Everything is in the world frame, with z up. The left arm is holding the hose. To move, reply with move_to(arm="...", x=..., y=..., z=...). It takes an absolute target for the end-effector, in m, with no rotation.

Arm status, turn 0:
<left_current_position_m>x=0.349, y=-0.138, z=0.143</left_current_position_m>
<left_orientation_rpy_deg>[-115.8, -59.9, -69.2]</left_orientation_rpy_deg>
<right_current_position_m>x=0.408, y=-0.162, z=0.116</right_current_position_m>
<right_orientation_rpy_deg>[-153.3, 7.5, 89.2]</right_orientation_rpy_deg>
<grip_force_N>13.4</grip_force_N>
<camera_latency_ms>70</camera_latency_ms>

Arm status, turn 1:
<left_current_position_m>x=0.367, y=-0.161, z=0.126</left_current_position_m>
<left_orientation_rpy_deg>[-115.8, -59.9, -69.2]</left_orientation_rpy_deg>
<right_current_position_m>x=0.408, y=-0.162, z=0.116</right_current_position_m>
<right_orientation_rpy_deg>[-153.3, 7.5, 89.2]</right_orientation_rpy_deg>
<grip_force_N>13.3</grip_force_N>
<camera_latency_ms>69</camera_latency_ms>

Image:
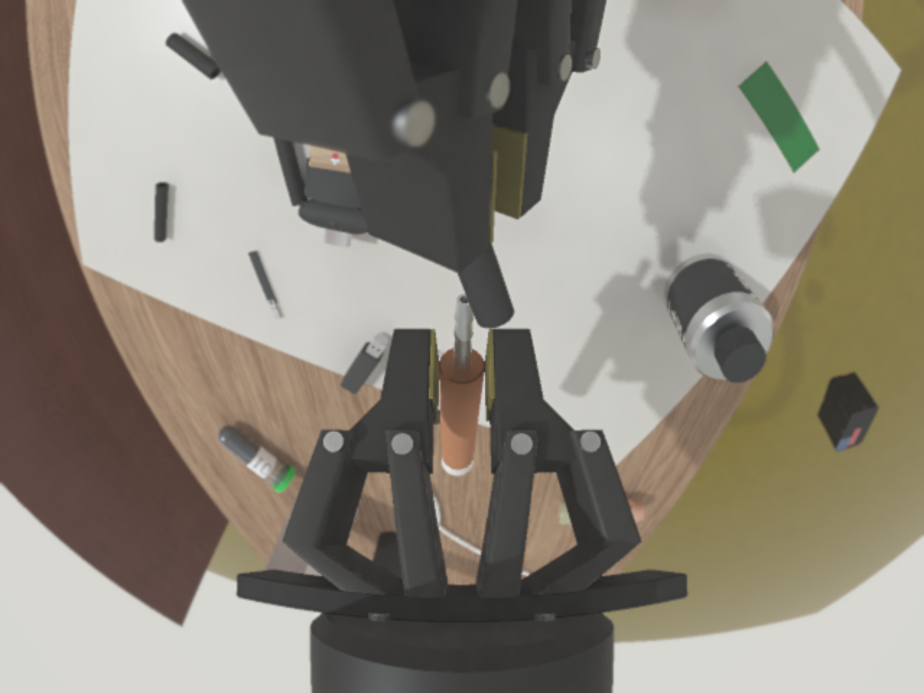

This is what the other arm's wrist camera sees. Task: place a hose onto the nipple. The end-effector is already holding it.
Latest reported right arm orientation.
[-153.3, 7.5, 89.2]
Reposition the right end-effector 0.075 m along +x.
move_to(arm="right", x=0.483, y=-0.162, z=0.116)
